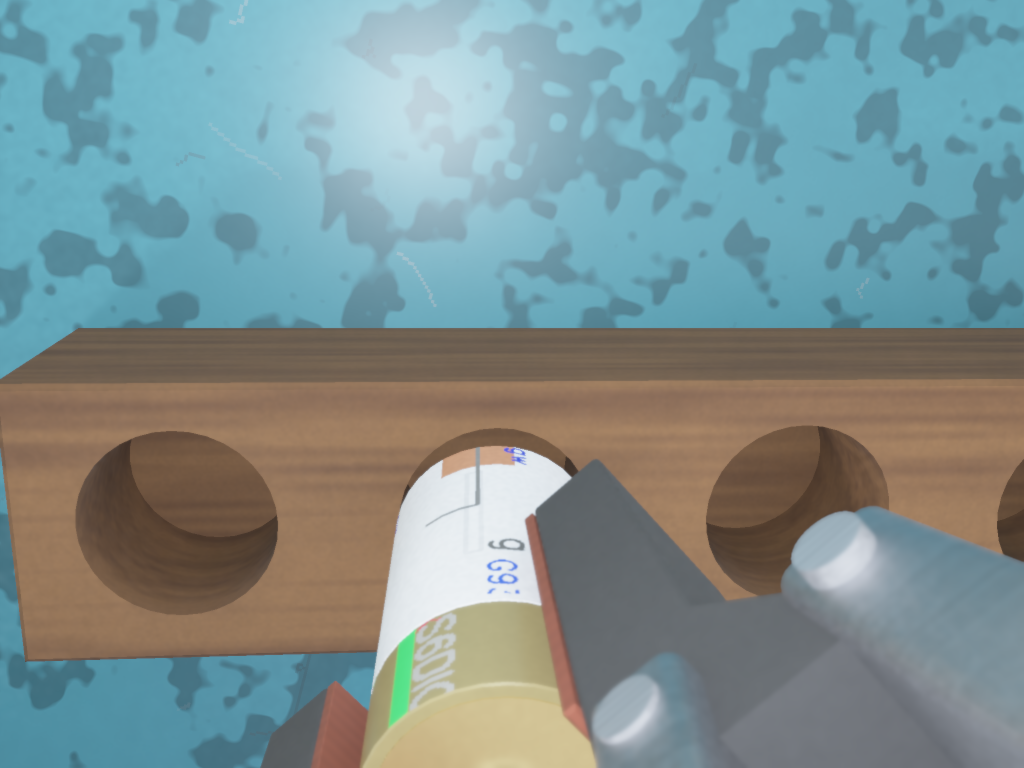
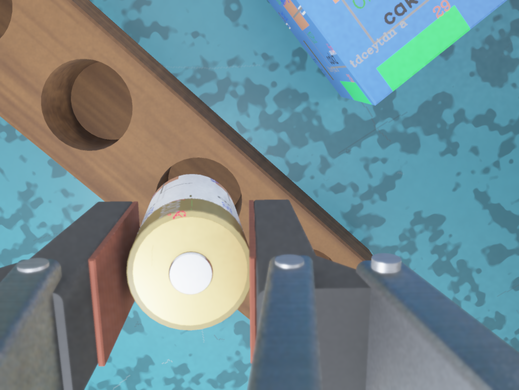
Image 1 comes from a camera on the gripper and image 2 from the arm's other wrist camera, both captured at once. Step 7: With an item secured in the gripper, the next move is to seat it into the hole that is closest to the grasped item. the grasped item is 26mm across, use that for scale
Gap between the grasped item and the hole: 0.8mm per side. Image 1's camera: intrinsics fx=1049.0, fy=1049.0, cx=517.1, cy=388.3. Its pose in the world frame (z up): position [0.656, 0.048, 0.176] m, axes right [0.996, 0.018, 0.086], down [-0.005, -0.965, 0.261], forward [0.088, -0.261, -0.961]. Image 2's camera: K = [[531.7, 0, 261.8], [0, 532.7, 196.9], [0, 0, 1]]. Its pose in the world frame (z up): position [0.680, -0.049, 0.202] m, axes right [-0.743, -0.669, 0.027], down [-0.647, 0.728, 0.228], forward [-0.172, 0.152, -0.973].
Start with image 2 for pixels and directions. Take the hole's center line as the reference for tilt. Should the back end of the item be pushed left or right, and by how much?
Left, 6°
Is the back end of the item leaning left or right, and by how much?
Right, 6°
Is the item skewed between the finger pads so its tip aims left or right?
left
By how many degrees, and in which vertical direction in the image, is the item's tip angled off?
2° down
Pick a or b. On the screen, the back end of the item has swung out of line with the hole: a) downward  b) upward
b
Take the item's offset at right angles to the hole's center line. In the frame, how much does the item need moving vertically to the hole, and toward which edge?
2.4 mm, toward the top edge
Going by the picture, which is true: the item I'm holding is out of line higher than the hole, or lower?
lower
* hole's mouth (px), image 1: (495, 520)
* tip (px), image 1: (495, 535)
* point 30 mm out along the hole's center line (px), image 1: (513, 619)
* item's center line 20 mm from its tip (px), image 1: (498, 619)
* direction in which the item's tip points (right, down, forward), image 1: [-0.04, -0.35, 0.94]
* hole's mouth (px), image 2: (198, 200)
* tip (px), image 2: (192, 217)
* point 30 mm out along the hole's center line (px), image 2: (188, 227)
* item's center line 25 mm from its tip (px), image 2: (191, 239)
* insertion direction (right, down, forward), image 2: [-0.03, -0.23, 0.97]
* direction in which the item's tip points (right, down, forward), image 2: [-0.12, -0.19, 0.97]
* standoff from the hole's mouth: 11.2 mm
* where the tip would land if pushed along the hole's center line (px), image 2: (195, 207)
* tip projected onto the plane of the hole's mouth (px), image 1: (490, 504)
